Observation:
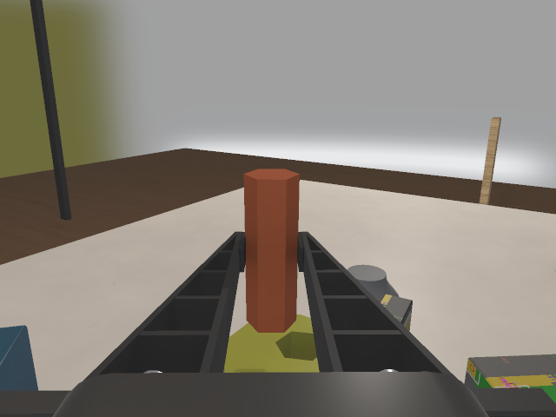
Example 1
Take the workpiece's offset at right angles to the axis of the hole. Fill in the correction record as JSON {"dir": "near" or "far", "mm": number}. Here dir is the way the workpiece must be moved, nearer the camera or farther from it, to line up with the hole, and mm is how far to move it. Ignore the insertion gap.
{"dir": "far", "mm": 3}
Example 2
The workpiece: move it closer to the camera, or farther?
Farther
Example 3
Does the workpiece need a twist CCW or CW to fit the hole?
It needs an 11° twist CW.
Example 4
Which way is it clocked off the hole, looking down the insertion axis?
Counterclockwise
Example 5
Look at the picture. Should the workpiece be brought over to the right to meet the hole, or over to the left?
right
